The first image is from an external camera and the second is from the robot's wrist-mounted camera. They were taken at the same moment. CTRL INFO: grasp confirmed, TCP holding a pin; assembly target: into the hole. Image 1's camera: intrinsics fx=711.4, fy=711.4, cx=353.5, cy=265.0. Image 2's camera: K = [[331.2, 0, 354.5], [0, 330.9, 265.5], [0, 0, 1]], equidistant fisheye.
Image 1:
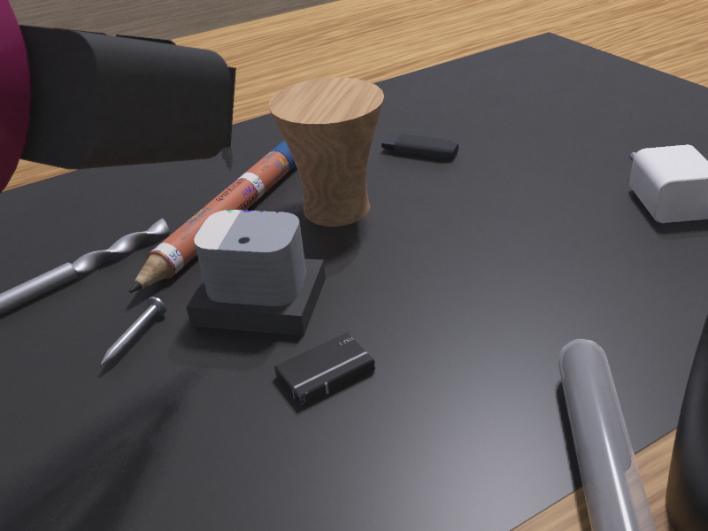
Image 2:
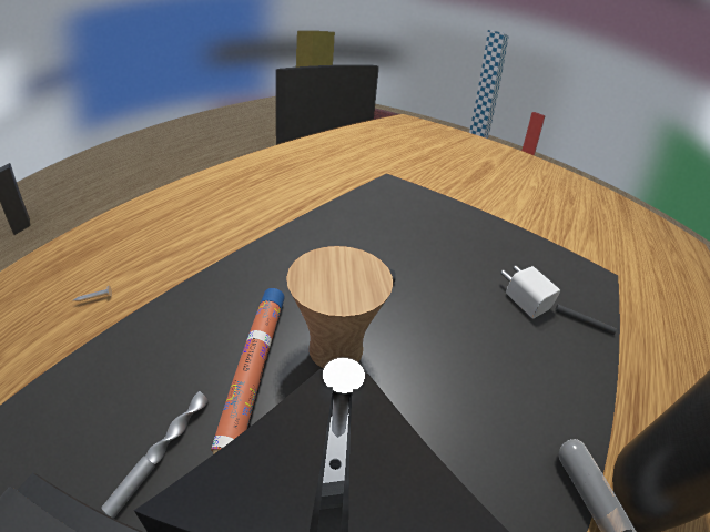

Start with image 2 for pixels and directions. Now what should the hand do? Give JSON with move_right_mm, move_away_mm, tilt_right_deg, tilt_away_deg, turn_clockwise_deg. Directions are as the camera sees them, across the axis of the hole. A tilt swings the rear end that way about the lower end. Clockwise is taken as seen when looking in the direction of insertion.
{"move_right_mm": 0.0, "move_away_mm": 0.0, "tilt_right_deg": 0, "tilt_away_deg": 0, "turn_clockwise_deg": 0}
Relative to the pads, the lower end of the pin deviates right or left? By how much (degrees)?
0 degrees
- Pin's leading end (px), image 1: (230, 171)
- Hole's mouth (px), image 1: (243, 240)
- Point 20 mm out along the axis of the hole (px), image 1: (236, 199)
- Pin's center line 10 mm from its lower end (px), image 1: (226, 148)
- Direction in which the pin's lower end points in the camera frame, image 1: [0.07, 0.80, 0.59]
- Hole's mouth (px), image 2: (335, 464)
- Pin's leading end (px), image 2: (337, 436)
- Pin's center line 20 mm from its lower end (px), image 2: (340, 412)
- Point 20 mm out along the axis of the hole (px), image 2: (336, 449)
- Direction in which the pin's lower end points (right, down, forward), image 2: [-0.08, 0.78, 0.62]
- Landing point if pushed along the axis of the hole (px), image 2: (335, 464)
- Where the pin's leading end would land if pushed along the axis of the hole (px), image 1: (243, 240)
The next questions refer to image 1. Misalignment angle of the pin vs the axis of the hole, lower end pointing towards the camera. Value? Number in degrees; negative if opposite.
0
